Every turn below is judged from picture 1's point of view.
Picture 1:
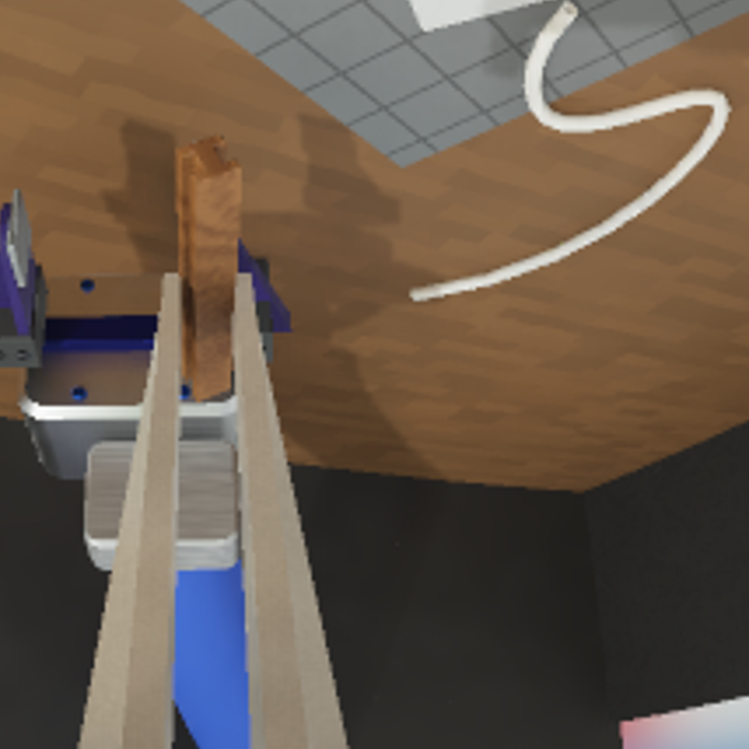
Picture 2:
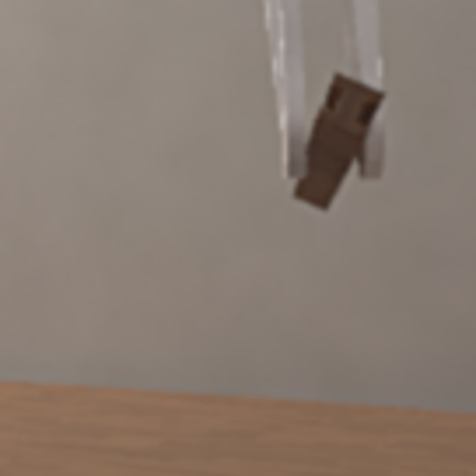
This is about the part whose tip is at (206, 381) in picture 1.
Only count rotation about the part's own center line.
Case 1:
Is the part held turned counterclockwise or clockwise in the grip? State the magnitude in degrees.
Counterclockwise, 24°
